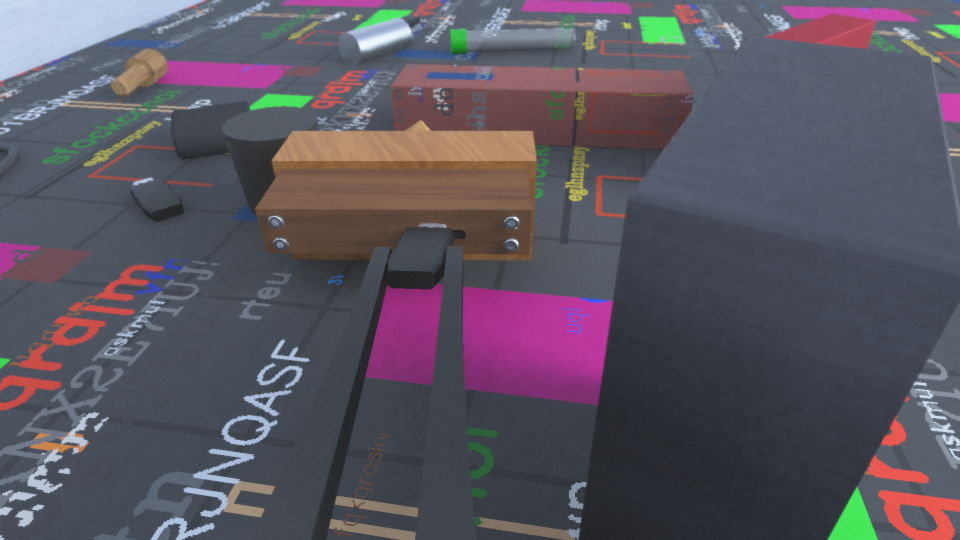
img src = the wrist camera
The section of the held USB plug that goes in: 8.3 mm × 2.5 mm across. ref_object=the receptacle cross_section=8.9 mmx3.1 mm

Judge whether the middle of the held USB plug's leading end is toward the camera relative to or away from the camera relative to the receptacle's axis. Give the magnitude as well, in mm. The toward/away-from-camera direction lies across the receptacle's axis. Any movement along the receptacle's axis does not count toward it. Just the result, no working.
1.8 mm toward
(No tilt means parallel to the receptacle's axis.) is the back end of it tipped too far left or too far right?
left
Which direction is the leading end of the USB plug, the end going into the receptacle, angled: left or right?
right
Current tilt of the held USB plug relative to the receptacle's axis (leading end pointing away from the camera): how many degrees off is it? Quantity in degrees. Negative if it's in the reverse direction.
9
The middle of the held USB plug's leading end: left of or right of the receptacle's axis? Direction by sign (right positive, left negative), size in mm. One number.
-5.5
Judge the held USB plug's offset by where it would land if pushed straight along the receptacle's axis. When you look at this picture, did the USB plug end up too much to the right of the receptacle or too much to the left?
left
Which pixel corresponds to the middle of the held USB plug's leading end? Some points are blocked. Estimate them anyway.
(432, 227)
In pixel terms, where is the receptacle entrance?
(450, 234)
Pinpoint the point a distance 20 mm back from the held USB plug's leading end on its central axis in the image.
(421, 255)
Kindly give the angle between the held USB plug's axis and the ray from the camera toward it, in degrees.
23
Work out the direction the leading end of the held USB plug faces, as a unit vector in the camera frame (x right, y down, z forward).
[0.08, -0.42, 0.91]
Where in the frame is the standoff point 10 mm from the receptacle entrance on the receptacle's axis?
(448, 253)
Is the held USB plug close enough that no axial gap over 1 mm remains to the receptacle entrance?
yes
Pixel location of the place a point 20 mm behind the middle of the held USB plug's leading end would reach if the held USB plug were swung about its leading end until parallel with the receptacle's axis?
(425, 266)
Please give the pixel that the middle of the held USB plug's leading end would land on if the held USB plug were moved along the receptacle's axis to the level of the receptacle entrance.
(432, 226)
